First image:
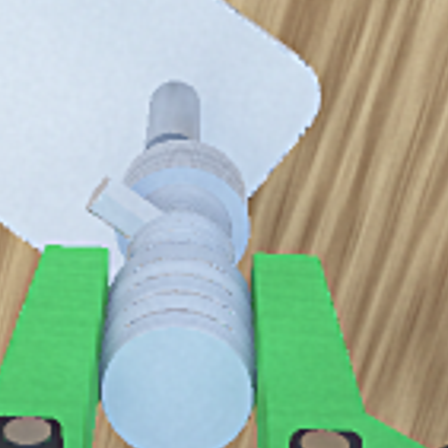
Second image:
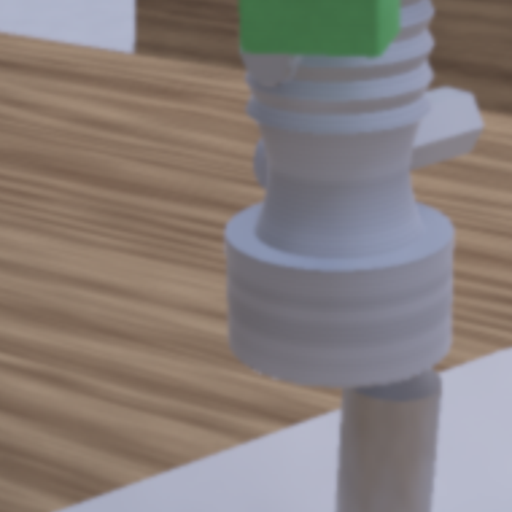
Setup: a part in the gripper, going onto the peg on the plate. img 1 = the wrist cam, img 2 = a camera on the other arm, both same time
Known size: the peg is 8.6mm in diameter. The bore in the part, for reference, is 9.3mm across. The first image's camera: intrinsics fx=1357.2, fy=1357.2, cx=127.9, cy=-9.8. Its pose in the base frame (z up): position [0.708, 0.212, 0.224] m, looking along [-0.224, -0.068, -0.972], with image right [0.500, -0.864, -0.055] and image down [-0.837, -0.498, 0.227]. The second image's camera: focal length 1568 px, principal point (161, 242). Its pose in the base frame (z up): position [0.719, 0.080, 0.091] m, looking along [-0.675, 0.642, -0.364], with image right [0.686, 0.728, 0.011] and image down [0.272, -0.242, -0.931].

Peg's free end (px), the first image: (171, 159)
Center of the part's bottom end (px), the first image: (182, 197)
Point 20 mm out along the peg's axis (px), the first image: (168, 210)
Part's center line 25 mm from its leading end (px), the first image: (180, 279)
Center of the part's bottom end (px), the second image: (338, 341)
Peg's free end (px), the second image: (392, 378)
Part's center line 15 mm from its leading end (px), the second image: (338, 175)
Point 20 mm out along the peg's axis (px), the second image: (408, 160)
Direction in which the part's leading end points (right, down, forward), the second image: [0.04, 0.94, 0.35]
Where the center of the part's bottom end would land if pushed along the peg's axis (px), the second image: (336, 380)
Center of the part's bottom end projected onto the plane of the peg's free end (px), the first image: (183, 188)
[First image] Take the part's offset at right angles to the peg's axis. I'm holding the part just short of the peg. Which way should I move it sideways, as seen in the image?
Left.
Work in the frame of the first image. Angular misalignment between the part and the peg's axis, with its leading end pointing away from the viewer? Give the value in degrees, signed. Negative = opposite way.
-3.1
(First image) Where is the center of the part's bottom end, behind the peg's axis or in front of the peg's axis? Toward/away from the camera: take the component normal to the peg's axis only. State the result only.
Behind
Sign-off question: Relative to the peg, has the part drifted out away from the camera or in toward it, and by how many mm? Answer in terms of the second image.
In toward the camera, 1 mm
